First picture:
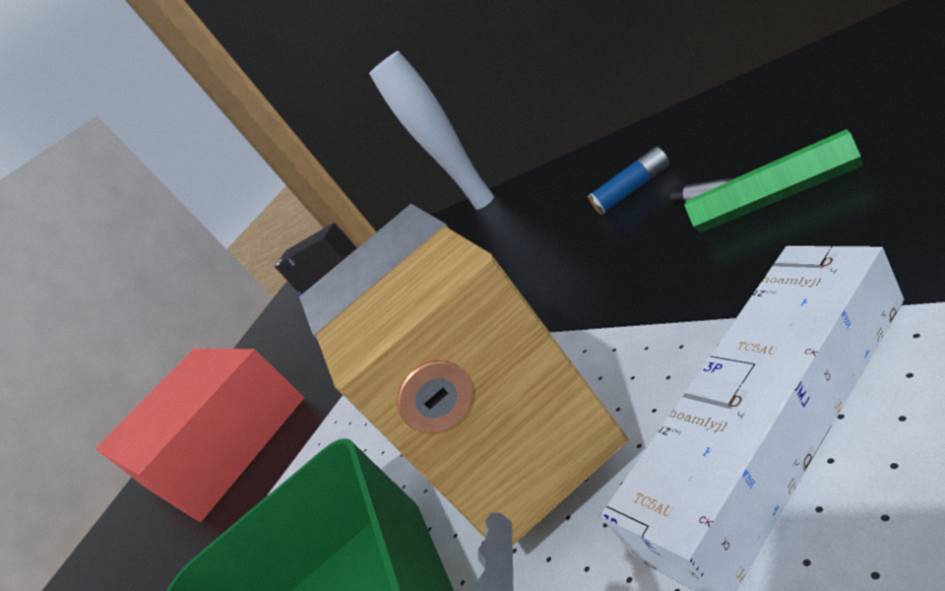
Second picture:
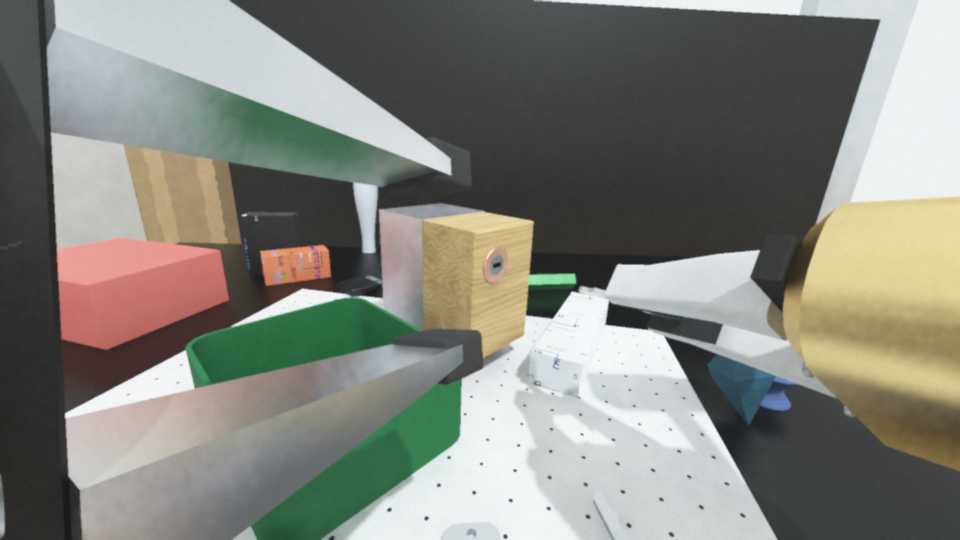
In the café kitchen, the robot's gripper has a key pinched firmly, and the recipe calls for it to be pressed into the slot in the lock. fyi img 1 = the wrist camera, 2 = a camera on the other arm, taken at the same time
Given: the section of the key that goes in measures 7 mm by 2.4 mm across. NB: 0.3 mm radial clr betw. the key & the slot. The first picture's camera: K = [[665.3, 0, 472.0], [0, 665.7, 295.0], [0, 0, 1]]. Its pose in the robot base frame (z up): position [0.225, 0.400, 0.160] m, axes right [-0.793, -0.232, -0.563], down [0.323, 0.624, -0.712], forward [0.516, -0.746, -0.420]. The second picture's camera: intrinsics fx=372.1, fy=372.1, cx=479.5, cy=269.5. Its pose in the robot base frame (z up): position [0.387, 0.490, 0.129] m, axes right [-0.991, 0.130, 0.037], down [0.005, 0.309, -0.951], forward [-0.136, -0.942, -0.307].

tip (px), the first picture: (495, 517)
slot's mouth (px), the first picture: (436, 398)
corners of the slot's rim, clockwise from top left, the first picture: (423, 403), (443, 386), (448, 393), (429, 410)
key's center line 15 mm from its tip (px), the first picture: (494, 565)
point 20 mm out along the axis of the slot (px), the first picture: (457, 428)
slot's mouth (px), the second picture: (496, 265)
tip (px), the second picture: (580, 289)
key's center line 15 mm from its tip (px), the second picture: (603, 293)
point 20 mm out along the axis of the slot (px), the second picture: (523, 272)
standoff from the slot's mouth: 59 mm
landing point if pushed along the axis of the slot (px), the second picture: (492, 263)
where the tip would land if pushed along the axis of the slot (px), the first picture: (423, 403)

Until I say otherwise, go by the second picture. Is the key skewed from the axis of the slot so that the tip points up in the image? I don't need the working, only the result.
no

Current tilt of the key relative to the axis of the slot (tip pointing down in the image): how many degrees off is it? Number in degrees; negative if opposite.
5

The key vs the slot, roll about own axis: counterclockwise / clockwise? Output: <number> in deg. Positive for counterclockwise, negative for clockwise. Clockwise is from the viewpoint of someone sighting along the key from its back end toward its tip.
-37

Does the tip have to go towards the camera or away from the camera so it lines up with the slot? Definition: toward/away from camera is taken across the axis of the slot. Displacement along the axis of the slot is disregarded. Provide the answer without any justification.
away

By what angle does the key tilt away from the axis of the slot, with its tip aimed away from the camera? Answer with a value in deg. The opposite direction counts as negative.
21

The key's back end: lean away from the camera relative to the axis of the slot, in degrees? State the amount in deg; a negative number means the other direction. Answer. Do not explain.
-21

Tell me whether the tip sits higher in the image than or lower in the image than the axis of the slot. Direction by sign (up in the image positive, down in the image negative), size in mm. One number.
0

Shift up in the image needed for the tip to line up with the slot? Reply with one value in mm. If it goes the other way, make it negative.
0
